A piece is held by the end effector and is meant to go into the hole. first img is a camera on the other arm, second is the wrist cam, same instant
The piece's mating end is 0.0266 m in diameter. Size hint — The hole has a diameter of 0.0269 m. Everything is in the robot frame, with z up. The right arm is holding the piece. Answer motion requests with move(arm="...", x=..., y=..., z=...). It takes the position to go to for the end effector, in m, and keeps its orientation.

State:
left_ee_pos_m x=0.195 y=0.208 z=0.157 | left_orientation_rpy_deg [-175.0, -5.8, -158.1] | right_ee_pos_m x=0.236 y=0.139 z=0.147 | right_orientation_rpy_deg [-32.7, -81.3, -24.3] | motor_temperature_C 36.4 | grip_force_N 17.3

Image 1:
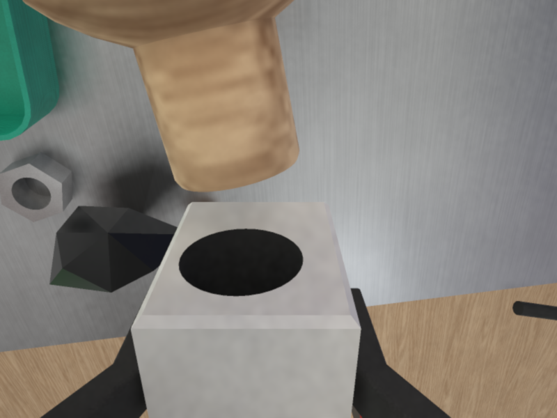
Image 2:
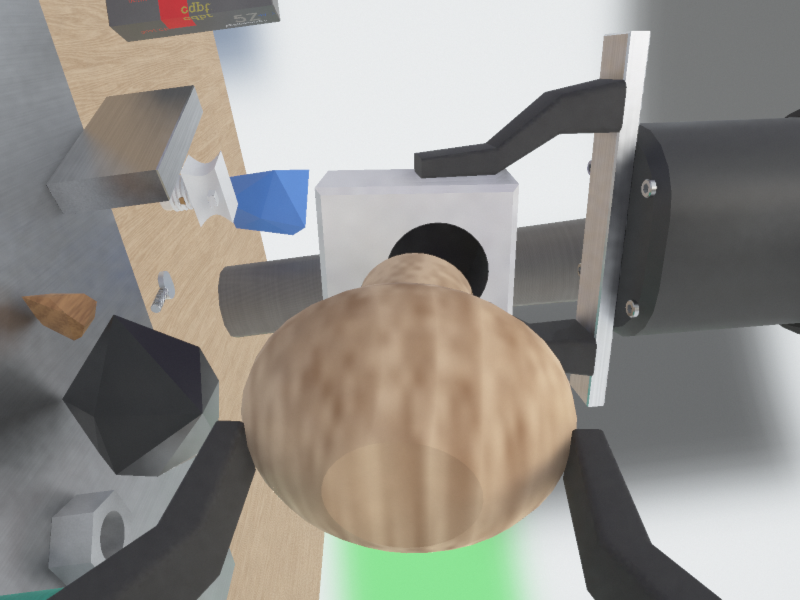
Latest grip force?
17.3 N
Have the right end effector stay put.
move(arm="right", x=0.236, y=0.139, z=0.147)
